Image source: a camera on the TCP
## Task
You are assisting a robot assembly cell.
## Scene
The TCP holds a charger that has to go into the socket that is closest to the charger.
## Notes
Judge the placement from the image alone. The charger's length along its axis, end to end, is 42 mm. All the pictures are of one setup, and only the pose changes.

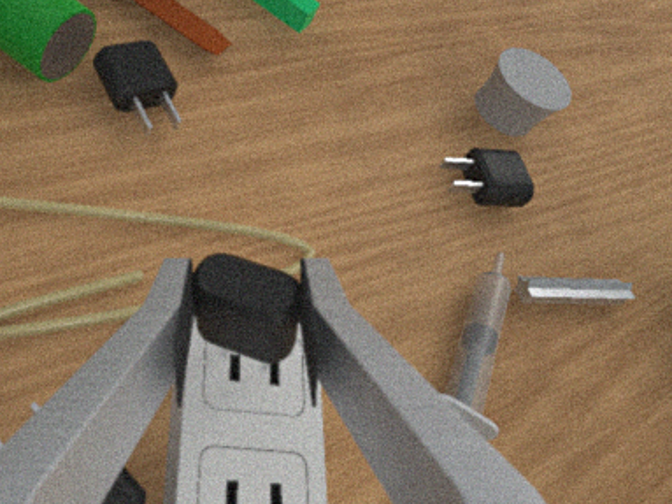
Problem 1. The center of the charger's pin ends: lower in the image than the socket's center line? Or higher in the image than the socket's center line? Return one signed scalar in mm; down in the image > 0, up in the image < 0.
-2.5
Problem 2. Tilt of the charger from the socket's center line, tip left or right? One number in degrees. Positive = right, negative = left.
17
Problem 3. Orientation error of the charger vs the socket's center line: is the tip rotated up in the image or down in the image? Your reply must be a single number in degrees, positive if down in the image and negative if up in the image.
6
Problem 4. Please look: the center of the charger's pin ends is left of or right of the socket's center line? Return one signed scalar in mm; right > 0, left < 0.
-4.2
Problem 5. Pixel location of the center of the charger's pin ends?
[246, 355]
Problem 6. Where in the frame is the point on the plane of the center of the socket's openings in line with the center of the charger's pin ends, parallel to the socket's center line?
[241, 360]

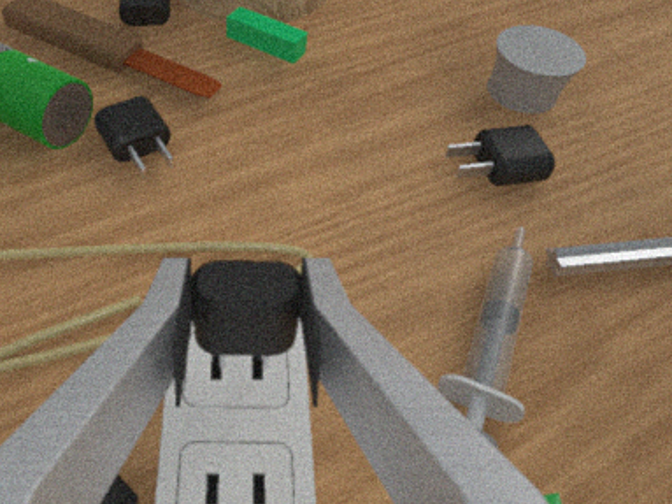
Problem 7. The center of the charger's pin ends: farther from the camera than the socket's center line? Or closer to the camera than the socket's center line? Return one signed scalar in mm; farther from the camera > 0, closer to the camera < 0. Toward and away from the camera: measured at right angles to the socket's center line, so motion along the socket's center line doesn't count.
-1.3
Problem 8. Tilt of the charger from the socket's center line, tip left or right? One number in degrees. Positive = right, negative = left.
0
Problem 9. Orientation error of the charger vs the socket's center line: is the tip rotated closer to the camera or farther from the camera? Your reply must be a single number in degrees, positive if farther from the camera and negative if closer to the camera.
0
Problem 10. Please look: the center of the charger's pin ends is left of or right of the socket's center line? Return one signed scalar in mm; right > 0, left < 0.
2.1
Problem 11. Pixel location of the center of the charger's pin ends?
[244, 359]
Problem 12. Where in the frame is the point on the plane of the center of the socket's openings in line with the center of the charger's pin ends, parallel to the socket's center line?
[243, 371]

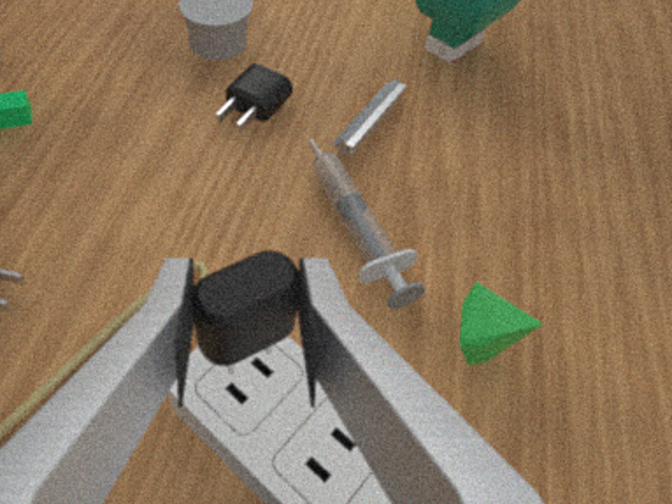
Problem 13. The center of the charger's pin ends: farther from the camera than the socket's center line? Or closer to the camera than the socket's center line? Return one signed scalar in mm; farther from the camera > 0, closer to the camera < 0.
-4.7
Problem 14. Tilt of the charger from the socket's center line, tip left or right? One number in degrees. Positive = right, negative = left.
0
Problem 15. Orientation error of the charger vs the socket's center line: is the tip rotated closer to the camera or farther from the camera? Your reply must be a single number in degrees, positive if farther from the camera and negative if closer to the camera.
0
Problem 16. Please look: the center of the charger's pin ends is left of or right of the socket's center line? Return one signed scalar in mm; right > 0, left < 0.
-1.0
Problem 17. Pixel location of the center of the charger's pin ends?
[246, 355]
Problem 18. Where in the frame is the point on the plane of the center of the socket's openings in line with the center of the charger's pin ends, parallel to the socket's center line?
[246, 393]

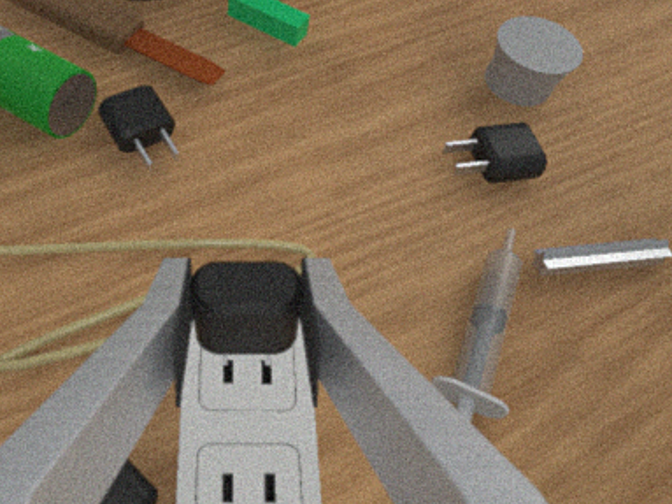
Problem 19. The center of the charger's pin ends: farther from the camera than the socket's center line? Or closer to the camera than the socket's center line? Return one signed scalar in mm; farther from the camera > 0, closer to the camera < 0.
-3.0
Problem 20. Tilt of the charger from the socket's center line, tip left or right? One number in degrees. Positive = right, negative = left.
4
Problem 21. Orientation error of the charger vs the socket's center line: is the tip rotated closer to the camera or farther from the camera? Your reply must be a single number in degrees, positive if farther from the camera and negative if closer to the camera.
-4
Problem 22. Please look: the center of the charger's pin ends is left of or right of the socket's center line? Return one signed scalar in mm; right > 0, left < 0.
-1.2
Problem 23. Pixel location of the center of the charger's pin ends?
[246, 355]
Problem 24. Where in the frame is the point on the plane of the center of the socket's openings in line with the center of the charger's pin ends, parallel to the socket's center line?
[242, 379]

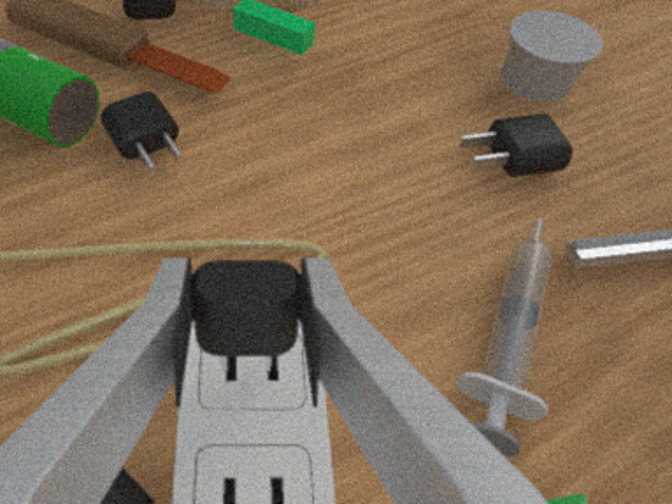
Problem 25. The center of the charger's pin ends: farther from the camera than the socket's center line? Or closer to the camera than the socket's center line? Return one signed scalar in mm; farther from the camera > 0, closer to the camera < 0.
-0.1
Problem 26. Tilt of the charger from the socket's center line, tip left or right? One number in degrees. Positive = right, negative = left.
0
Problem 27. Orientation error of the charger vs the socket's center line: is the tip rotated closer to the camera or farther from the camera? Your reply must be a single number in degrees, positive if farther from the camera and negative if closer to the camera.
-2
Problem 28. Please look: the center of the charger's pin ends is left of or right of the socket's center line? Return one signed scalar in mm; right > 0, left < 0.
-1.7
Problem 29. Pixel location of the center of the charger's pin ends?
[246, 360]
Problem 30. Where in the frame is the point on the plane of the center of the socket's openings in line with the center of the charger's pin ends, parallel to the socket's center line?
[246, 368]

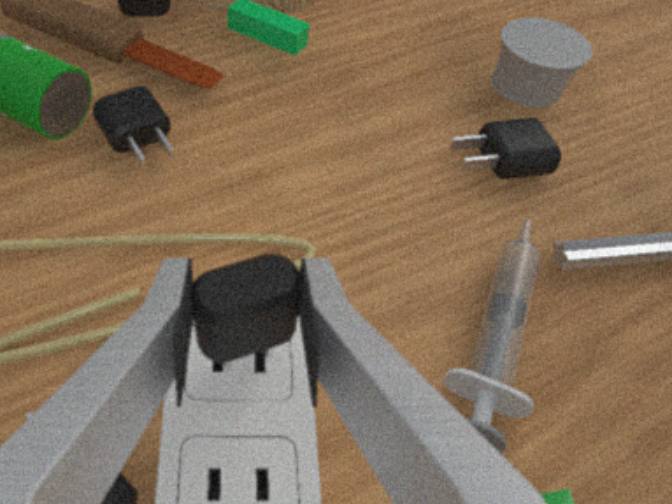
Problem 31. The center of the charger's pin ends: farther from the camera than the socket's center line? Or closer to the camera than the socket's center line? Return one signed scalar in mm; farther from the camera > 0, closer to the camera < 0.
0.3
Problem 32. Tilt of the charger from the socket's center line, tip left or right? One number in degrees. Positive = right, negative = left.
2
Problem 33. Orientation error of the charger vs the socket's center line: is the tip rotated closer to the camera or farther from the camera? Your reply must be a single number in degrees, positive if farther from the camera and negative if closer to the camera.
2
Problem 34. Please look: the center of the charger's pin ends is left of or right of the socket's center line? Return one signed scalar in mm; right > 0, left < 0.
2.1
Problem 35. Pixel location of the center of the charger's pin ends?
[246, 355]
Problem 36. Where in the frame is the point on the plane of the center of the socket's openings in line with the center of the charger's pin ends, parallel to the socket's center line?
[246, 359]

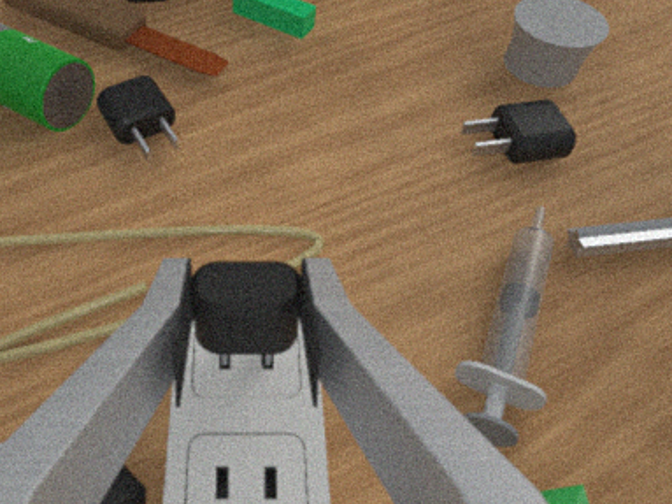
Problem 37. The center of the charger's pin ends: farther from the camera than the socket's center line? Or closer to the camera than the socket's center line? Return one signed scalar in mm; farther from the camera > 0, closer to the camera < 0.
0.0
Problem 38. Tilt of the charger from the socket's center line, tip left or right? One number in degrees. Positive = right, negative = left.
0
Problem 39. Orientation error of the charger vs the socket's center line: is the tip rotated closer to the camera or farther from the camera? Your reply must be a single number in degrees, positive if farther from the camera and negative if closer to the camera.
0
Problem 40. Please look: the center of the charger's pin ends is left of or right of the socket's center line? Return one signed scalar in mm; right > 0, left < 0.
0.0
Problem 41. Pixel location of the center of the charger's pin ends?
[246, 355]
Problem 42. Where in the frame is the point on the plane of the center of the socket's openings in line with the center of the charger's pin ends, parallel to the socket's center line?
[246, 356]

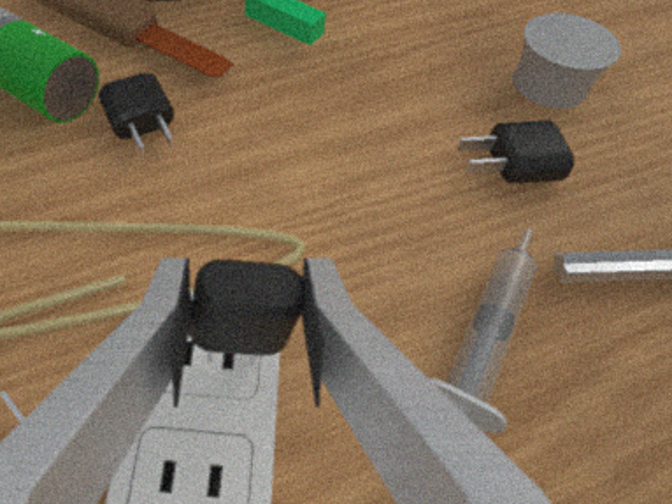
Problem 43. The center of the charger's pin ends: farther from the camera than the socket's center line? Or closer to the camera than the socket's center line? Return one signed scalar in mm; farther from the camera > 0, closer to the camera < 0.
-1.8
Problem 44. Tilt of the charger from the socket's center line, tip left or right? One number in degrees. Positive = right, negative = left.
-9
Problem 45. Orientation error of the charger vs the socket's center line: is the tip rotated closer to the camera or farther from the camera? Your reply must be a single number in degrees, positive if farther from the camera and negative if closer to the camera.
2
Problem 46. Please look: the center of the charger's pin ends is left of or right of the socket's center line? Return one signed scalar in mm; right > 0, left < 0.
6.8
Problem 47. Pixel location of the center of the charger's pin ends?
[230, 354]
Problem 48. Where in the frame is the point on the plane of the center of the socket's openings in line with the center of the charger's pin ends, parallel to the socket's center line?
[230, 358]
